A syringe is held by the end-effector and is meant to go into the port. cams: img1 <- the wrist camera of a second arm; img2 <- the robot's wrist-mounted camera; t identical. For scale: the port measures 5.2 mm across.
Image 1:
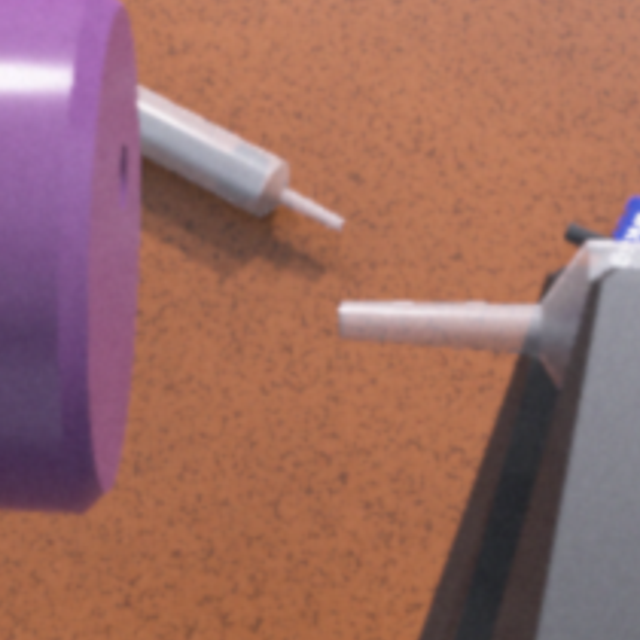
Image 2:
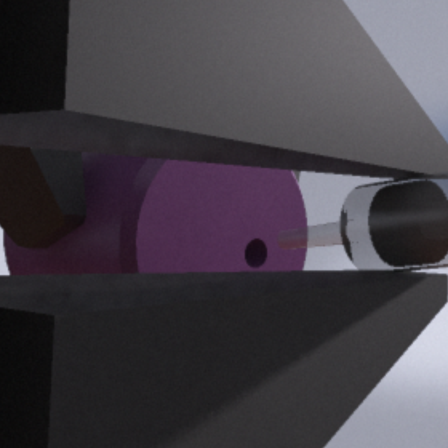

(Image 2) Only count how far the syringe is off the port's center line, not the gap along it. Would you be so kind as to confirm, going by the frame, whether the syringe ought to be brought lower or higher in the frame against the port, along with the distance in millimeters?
Lower, 2.4 mm
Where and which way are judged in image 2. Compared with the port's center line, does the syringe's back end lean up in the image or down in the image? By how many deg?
7 degrees up
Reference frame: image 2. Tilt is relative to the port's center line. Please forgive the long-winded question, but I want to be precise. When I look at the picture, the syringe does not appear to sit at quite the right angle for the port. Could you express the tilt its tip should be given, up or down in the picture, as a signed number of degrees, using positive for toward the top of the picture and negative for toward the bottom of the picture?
+7°
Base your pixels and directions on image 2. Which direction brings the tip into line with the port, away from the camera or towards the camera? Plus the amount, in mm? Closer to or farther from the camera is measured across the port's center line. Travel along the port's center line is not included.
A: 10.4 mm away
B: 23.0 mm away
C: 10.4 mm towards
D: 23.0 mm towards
A
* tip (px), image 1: [341, 320]
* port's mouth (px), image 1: [123, 176]
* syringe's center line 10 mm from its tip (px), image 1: [481, 327]
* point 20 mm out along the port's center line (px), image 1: [387, 183]
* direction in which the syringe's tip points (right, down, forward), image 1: [-0.97, -0.03, 0.24]
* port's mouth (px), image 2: [256, 253]
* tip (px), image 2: [284, 240]
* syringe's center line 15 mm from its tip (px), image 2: [359, 230]
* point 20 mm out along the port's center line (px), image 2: [344, 259]
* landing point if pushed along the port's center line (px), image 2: [209, 236]
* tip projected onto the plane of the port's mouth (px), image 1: [115, 312]
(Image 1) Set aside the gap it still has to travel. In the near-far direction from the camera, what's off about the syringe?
It's too near the camera.
